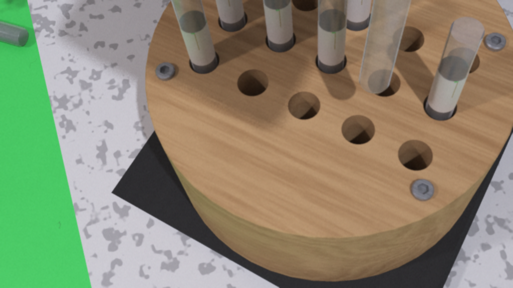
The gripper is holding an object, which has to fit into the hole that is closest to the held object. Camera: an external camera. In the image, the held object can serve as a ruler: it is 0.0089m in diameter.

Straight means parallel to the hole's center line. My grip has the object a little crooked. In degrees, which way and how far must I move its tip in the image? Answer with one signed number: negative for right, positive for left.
-2.5°
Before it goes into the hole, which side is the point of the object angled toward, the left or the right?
It's angled toward the left.
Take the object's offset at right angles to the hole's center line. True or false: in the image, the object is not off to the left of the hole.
True
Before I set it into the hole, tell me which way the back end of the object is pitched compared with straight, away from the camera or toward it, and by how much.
Away from the camera by 6.6°
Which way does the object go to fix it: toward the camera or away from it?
Toward the camera, 2.7 mm.
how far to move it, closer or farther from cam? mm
closer, 2.7 mm
